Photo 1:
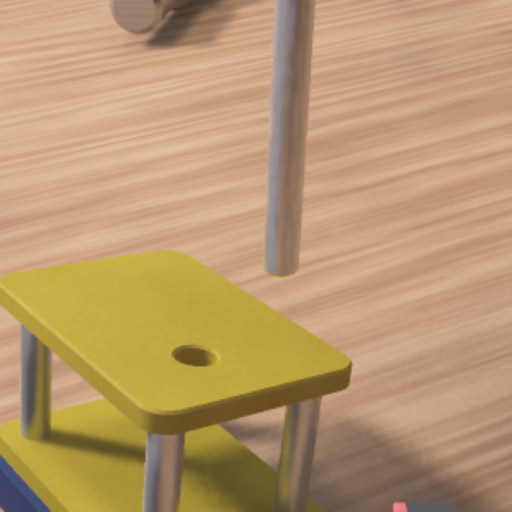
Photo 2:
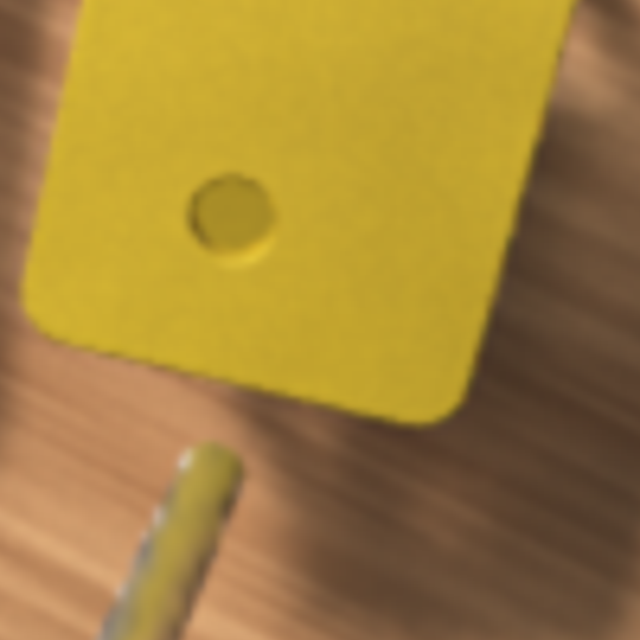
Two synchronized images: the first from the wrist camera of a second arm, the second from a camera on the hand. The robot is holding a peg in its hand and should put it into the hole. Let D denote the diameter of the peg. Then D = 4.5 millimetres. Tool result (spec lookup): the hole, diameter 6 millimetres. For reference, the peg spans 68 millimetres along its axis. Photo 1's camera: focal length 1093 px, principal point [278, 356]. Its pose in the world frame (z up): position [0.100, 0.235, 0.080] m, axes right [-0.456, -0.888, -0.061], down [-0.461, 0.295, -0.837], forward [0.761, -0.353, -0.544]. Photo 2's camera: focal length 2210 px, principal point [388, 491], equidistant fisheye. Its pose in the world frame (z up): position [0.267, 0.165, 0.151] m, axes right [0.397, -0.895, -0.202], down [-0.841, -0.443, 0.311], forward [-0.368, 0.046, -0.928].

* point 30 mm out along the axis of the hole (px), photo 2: [199, 346]
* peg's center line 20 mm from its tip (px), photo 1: [289, 113]
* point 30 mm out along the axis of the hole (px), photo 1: [214, 141]
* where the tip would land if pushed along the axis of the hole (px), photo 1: [266, 390]
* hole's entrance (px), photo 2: [232, 221]
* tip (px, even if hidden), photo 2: [213, 471]
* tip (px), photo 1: [280, 271]
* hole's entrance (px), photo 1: [196, 355]
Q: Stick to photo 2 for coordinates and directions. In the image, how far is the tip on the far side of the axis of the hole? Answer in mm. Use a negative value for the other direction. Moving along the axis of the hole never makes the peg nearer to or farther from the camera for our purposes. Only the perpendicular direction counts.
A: 12.7
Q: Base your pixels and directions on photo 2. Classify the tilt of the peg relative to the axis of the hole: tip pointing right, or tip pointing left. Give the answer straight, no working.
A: right
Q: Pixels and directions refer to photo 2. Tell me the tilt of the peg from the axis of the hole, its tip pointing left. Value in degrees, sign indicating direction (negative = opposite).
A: -5
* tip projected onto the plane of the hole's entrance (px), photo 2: [230, 390]
